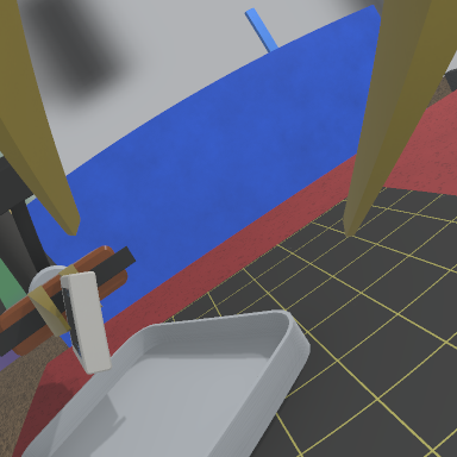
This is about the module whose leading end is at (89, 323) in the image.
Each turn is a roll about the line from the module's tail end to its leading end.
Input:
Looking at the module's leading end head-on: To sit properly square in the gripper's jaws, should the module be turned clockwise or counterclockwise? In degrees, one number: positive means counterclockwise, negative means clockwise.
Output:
25
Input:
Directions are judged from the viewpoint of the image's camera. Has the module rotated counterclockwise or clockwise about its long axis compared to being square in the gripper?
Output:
Clockwise
